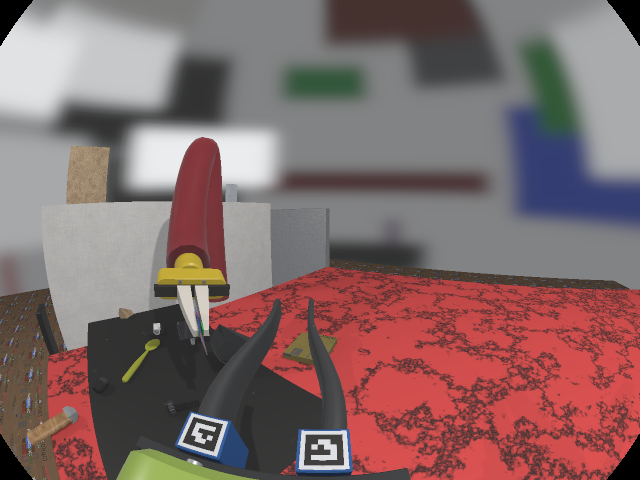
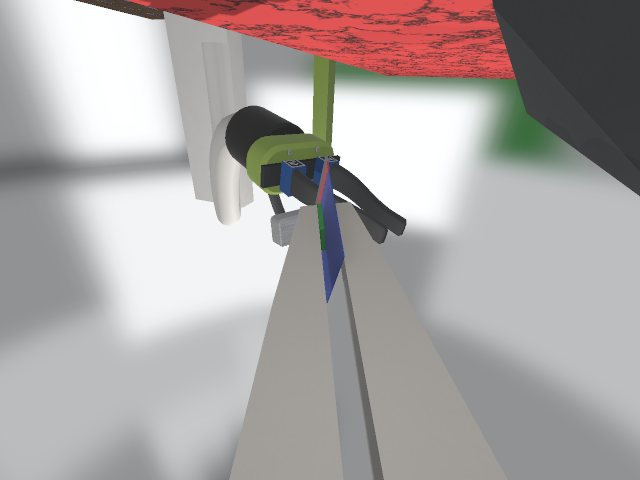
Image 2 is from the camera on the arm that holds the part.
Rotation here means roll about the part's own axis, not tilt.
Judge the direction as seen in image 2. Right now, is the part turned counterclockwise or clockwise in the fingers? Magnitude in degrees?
13° clockwise
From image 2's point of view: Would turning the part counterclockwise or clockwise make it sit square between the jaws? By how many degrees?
13° counterclockwise
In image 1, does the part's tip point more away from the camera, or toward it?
Toward
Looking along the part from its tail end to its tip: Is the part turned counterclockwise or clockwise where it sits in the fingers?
Clockwise
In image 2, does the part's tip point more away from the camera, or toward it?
Away
